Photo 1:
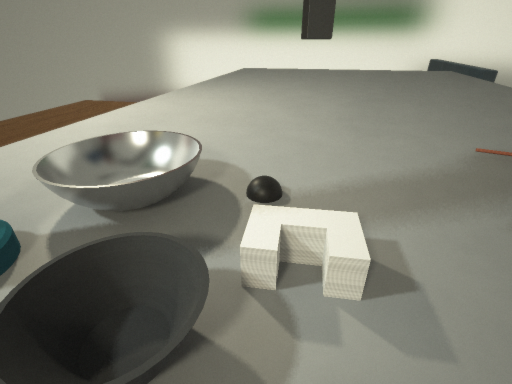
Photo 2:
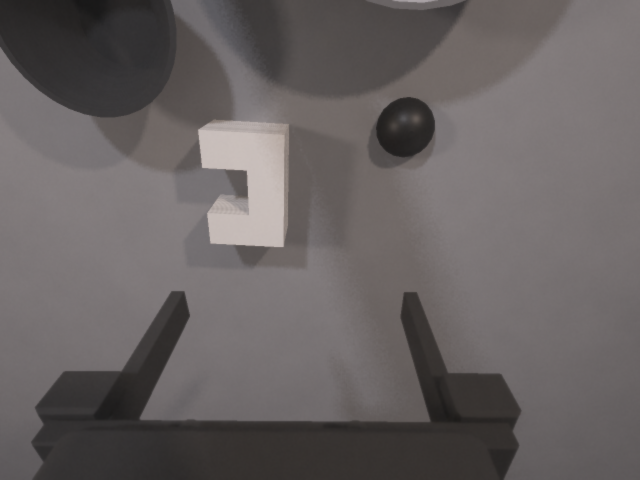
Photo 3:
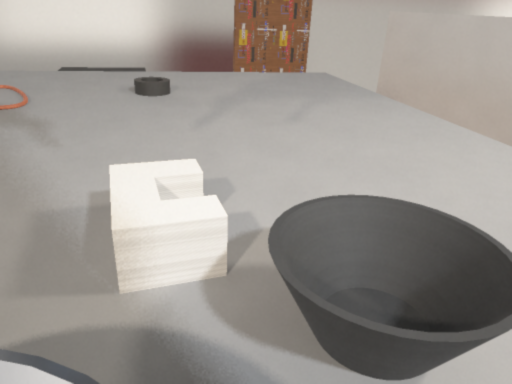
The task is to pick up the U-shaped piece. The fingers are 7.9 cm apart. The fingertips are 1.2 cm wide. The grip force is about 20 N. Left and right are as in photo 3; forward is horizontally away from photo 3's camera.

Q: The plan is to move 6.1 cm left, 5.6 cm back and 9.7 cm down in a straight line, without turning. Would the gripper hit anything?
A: No.
